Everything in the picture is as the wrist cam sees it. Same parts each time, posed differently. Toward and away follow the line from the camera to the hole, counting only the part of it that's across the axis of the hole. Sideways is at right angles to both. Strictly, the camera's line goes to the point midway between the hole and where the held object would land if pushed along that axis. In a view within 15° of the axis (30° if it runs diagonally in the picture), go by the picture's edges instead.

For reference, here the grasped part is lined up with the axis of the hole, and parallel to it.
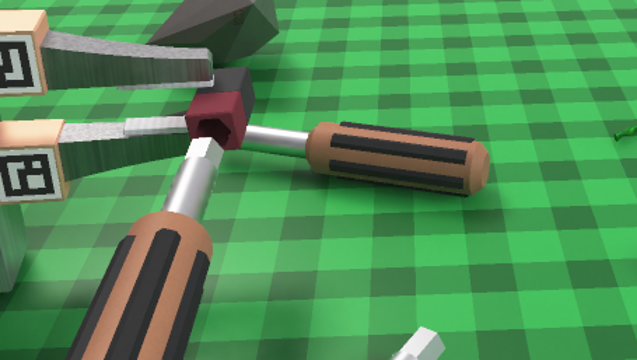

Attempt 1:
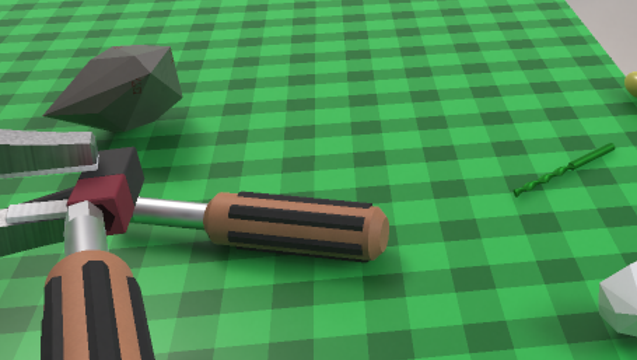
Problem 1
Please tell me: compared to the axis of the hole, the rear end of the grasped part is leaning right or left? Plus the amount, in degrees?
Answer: Right, 10°
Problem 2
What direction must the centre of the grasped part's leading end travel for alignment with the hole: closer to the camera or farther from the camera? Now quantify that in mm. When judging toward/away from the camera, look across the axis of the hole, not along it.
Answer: Farther, 2 mm
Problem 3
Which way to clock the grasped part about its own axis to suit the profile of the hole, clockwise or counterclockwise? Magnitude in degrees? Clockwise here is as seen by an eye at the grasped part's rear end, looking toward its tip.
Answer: Clockwise, 4°
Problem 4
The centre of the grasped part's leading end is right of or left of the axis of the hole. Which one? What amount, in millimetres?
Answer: Left, 3 mm
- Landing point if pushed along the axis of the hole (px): [87, 207]

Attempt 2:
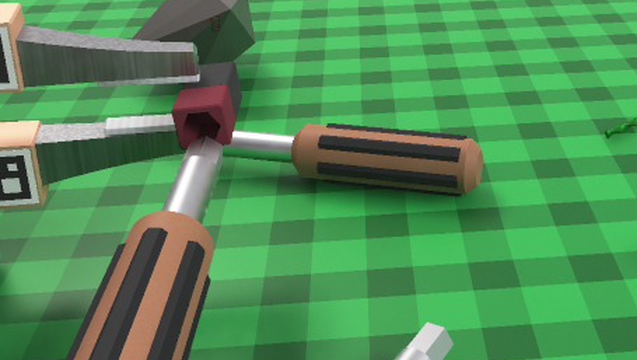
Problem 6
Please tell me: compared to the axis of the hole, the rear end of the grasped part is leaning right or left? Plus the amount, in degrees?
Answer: Left, 2°
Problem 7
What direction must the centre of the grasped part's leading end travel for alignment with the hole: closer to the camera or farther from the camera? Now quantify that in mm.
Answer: Closer, 5 mm
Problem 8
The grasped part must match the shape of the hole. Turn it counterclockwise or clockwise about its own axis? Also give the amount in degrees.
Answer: Clockwise, 19°
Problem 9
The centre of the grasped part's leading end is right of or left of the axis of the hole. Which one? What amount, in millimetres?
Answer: Right, 3 mm
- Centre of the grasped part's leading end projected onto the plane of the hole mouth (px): [207, 150]

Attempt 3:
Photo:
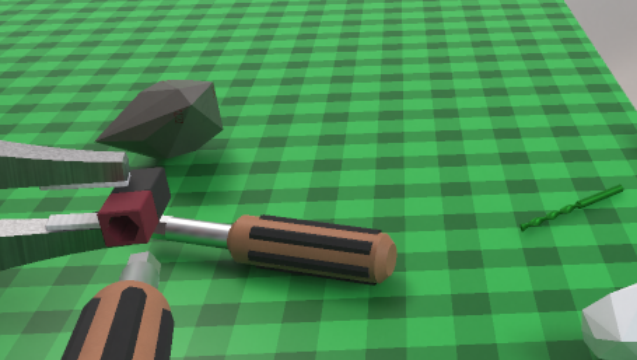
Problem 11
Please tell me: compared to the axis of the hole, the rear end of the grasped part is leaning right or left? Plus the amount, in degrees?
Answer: Right, 3°
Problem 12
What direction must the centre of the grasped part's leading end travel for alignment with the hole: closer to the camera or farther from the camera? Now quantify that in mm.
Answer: Farther, 9 mm
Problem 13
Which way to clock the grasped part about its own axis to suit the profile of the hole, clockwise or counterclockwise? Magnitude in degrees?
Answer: 0°
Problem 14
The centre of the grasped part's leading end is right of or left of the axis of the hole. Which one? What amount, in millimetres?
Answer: Right, 9 mm
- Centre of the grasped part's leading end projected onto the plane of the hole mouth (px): [167, 217]

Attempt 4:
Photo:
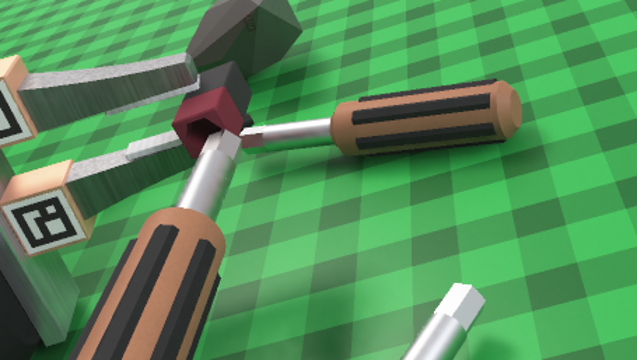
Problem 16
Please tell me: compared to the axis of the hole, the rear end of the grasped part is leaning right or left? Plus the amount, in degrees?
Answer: Left, 2°
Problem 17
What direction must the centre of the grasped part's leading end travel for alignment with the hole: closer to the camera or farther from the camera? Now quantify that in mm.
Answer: 0 mm
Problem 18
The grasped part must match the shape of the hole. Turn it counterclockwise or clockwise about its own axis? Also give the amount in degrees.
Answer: Clockwise, 2°
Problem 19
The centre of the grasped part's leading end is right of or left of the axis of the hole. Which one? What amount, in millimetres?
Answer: Right, 6 mm
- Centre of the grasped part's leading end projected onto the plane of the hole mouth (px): [226, 143]

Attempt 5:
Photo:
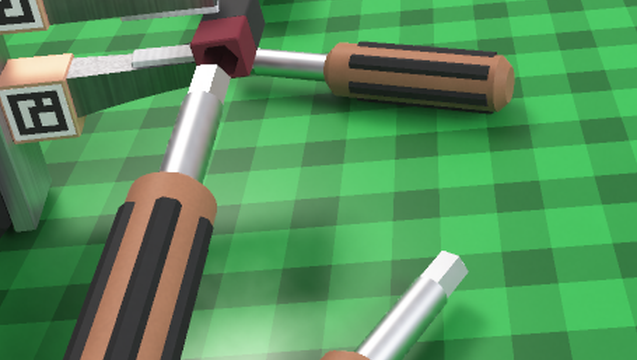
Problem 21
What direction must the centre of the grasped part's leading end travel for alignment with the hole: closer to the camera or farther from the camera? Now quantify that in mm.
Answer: Farther, 3 mm
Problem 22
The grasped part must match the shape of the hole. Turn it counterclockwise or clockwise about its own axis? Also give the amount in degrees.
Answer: Counterclockwise, 4°
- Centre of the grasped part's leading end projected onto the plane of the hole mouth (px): [222, 49]
